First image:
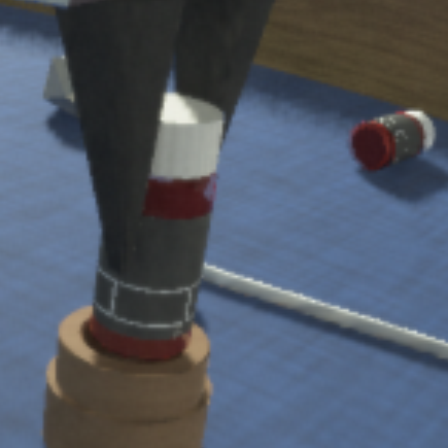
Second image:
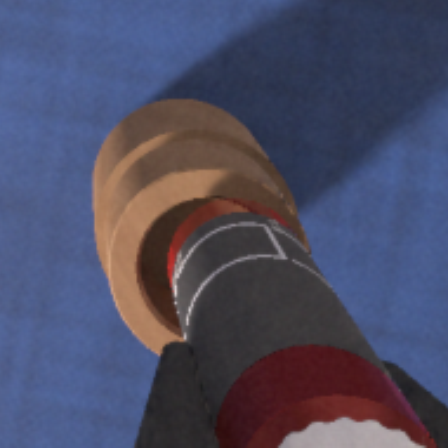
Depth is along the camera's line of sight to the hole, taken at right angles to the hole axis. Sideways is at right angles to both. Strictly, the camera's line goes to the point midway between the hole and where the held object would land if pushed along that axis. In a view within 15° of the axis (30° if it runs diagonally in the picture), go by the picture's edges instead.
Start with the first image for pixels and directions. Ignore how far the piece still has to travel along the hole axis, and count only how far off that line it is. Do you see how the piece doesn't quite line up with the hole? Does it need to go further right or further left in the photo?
It needs to go further left.

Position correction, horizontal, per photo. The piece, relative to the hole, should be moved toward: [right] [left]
Left

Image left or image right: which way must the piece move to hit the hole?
Image left

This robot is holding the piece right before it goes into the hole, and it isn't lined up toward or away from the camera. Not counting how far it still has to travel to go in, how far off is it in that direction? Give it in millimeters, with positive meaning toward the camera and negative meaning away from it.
+4.5 mm

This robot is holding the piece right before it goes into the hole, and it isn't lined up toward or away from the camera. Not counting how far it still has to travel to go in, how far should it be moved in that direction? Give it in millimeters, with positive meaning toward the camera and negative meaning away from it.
-4.5 mm

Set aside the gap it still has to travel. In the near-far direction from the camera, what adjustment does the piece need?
Move it farther from the camera.
